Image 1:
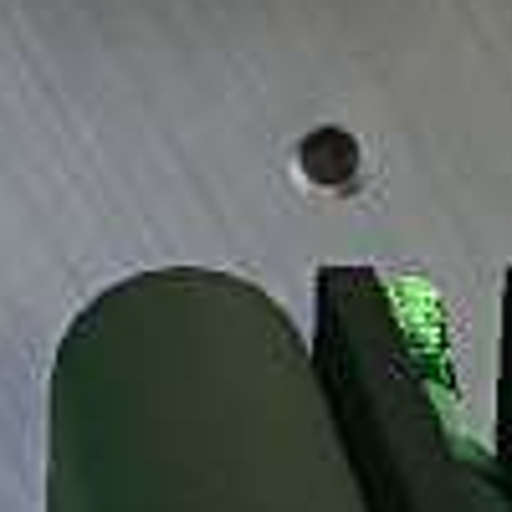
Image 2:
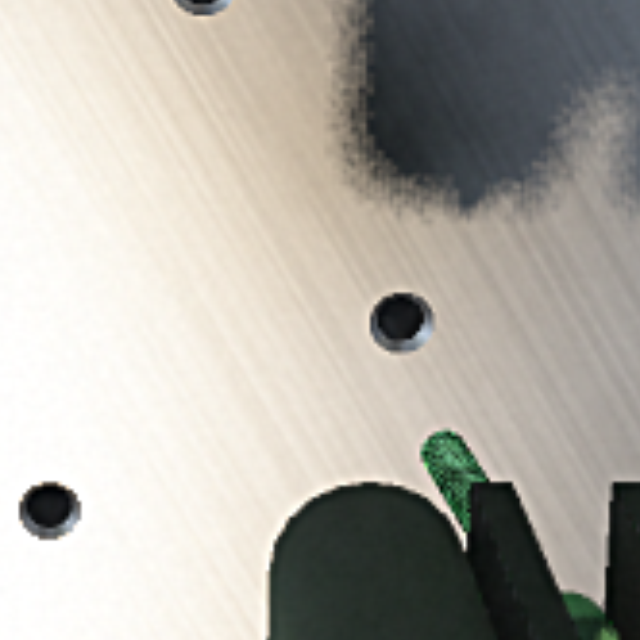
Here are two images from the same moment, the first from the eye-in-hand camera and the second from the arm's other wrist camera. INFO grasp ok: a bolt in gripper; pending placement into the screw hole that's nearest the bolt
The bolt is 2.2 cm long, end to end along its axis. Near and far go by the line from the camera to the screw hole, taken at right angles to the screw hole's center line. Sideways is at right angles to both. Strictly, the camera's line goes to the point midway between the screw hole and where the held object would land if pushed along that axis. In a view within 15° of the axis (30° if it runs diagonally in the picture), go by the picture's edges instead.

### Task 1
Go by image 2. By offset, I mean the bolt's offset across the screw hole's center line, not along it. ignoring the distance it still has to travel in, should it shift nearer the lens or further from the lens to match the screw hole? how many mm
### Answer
nearer the lens, 0.8 mm
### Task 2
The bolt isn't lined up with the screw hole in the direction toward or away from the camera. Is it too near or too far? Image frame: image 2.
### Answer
Too far
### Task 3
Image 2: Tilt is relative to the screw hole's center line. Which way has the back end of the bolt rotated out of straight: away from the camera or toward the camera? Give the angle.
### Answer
Away from the camera, 7°
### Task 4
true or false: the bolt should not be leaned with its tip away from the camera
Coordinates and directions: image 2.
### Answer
false
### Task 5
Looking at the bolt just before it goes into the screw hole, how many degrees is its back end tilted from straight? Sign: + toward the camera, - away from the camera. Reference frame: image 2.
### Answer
-7°
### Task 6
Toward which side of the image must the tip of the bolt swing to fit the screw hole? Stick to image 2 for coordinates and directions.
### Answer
Right
